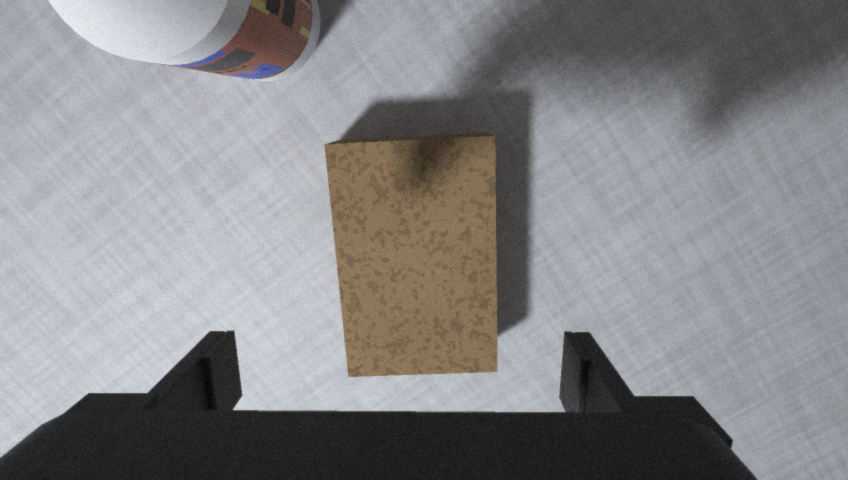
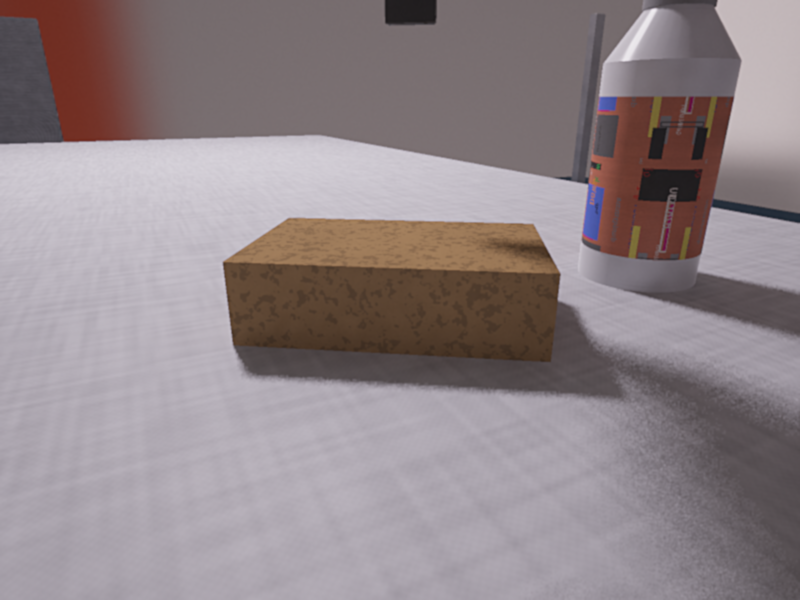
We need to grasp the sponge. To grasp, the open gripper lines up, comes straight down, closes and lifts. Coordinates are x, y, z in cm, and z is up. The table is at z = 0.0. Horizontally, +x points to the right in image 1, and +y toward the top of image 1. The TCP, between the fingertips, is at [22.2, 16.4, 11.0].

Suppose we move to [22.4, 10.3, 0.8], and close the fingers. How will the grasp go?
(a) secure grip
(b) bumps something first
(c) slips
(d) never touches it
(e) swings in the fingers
c

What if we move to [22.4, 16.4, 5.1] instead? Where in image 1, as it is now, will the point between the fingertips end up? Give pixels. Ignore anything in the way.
[415, 288]

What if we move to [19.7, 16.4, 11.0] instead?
[311, 363]
